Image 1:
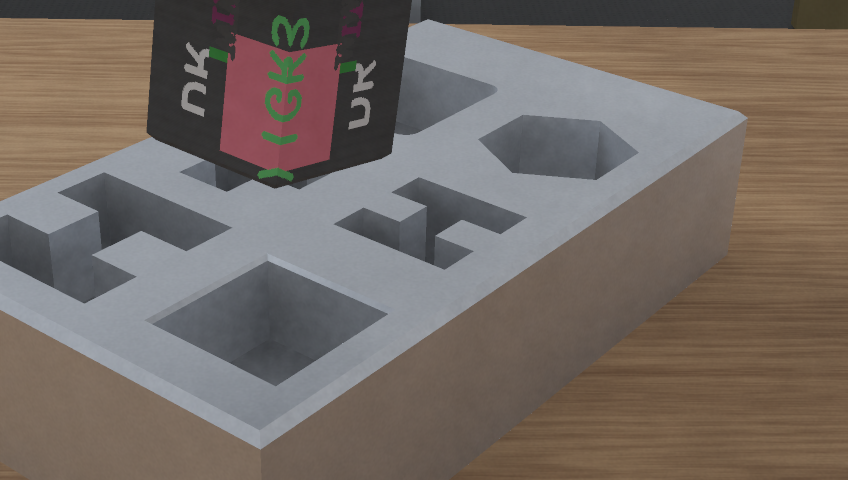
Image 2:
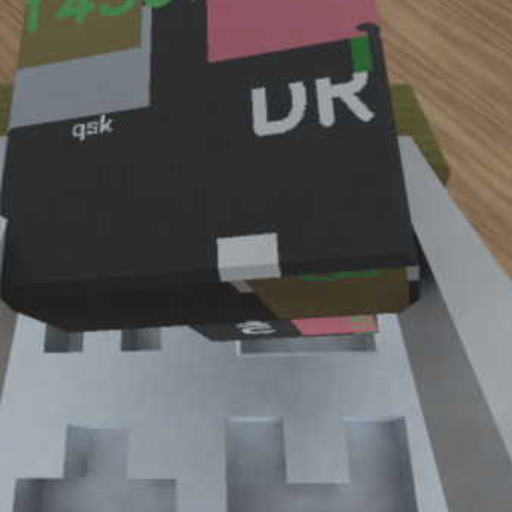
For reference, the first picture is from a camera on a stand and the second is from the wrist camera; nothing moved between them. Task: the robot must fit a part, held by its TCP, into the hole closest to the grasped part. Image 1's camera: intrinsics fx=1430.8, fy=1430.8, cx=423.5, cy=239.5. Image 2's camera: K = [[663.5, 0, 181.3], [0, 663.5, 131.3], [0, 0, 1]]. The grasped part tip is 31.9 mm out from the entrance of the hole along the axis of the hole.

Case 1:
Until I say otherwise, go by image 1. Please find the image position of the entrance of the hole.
(271, 314)
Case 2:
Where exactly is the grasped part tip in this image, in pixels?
(270, 149)
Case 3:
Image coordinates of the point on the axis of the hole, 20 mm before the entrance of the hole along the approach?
(268, 219)
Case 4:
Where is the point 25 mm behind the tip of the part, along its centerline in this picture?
(284, 11)
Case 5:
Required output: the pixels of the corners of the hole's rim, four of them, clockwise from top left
(151, 319), (267, 256), (388, 309), (275, 382)
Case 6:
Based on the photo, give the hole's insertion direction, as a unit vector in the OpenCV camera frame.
[-0.03, 0.87, 0.48]
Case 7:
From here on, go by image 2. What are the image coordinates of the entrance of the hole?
(302, 284)
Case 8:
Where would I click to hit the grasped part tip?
(288, 258)
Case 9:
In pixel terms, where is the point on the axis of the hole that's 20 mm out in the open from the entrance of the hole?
(303, 261)
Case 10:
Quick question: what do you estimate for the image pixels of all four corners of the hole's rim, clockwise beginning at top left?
(235, 225), (360, 220), (377, 350), (240, 353)
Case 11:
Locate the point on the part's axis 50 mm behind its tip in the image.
(224, 156)
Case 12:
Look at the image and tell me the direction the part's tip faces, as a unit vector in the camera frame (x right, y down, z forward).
[0.31, 0.43, 0.85]
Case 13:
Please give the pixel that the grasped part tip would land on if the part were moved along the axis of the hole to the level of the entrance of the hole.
(288, 295)
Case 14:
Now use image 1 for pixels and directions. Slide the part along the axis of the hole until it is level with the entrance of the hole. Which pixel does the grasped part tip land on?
(274, 303)
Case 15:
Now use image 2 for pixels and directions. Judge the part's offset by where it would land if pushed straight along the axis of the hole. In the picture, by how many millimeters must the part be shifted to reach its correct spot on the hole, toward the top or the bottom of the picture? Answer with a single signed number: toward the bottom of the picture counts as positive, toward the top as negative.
-2.4 mm
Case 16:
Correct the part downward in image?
No
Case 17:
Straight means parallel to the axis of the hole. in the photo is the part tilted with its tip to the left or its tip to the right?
right
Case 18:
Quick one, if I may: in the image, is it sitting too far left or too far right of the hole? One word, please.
left
